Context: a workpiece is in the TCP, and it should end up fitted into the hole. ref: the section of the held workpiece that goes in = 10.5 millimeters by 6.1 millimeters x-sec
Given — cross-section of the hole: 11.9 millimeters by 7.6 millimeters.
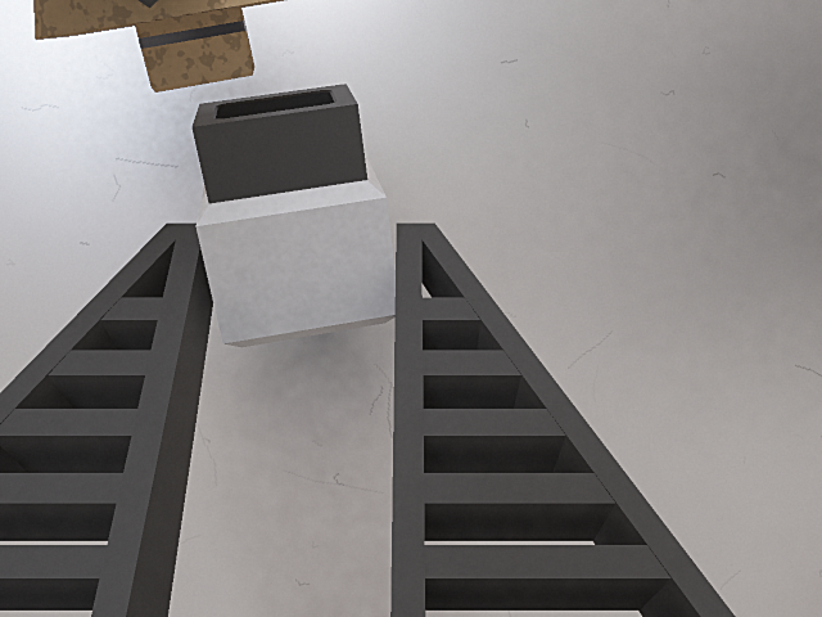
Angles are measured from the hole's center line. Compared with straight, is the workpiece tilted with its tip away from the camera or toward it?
It's tilted with its tip toward the camera.
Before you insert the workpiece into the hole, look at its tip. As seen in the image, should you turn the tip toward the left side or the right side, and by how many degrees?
The left side, 2.1 degrees
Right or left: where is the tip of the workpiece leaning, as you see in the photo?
right
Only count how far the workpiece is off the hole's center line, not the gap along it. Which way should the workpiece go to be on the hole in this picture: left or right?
right
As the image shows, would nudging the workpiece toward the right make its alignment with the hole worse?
No
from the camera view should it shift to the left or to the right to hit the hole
to the right
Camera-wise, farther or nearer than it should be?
Farther
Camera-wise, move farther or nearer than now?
Nearer
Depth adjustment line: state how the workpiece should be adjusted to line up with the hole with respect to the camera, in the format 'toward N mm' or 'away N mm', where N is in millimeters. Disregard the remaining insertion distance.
toward 4.8 mm
